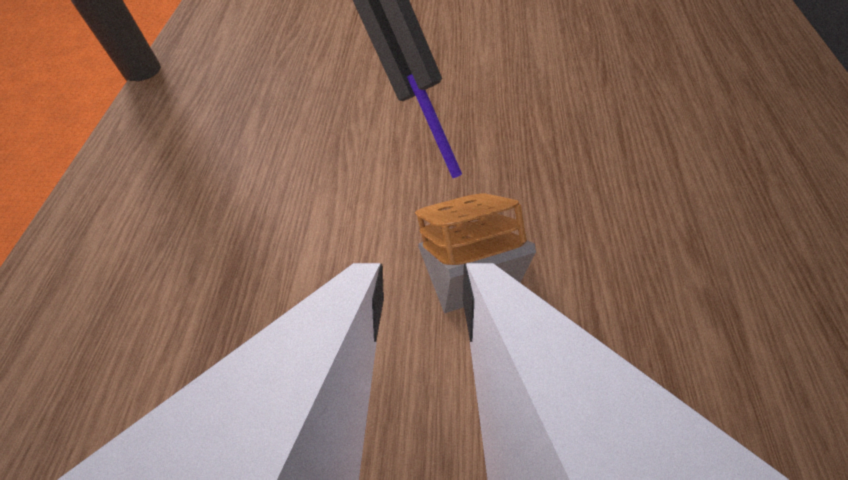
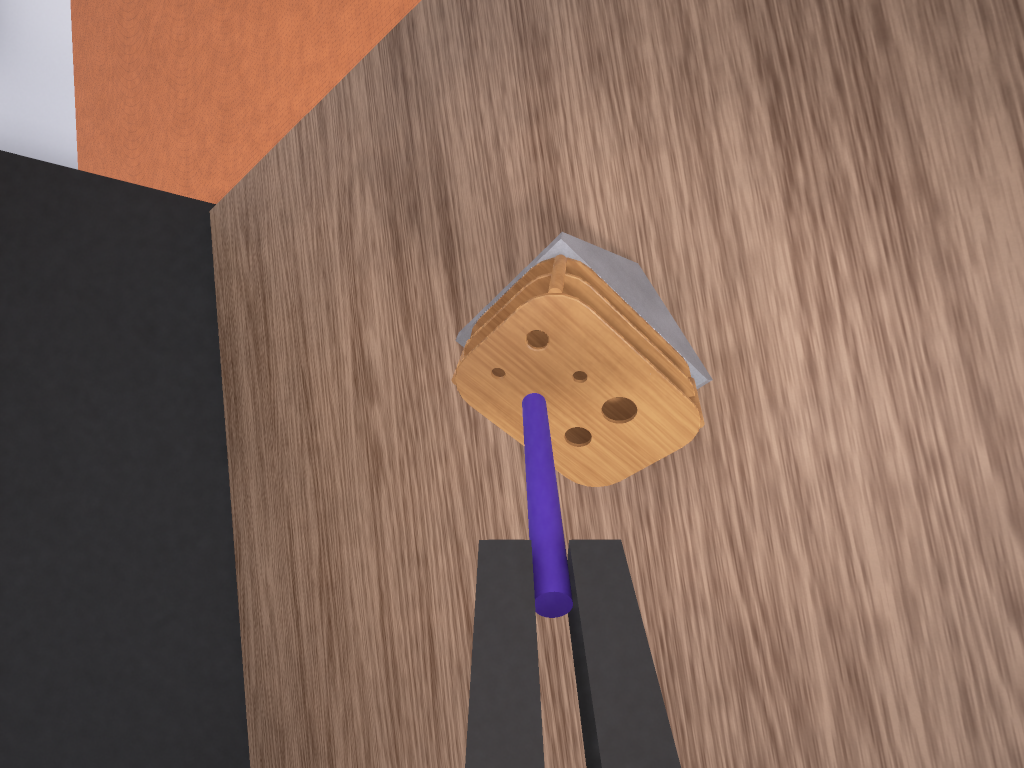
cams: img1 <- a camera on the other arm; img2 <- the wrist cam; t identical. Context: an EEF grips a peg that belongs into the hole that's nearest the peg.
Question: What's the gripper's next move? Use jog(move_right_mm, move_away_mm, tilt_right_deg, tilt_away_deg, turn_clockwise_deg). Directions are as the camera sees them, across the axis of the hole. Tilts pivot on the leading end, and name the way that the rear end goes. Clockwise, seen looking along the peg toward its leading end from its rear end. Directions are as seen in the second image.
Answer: jog(-2.8, -5.7, -8, 10, 0)
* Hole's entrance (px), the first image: [463, 215]
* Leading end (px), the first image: [457, 176]
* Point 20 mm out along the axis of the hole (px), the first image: [458, 188]
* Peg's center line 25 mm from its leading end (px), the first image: [443, 144]
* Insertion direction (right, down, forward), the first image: [0.22, 0.95, 0.24]
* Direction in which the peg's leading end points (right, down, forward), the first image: [0.42, 0.87, 0.26]
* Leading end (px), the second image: [534, 403]
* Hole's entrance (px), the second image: [537, 340]
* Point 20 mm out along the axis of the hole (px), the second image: [531, 373]
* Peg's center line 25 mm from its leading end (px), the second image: [538, 449]
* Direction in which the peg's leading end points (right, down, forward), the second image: [-0.01, -0.49, 0.87]
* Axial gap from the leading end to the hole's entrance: 28.3 mm
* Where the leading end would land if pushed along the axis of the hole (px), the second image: [542, 354]
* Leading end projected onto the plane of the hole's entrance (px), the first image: [464, 213]
